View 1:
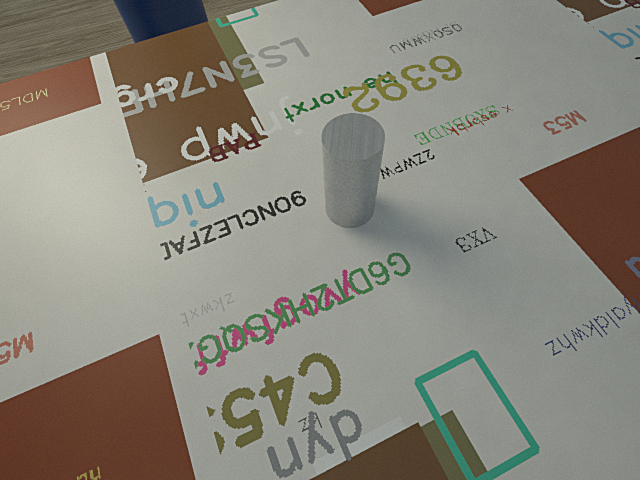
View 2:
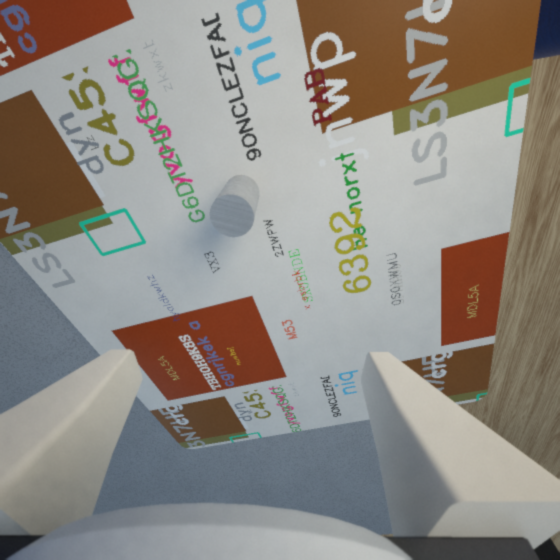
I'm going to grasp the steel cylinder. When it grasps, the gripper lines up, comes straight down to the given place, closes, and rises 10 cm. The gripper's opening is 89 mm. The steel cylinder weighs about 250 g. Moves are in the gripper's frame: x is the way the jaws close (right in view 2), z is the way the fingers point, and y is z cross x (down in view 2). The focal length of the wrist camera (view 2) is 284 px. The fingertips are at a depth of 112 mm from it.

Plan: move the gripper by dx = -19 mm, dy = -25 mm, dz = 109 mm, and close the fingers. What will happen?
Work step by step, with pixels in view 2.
Open fingertips: (169, 212) and (301, 214)
Their height above the table: 36 mm
Way in: clear.
The fingers overlap it by 18 mm from their tips.
Width at the pads: 26 mm
Once gripped, the pads press on it head-on.
Weight: about 250 g
Center of mass: (237, 203), 5 mm horizontally from the middle of where it's gripped
The pads can hold that.
Answer: It's held firmly, and lifts cleanly.
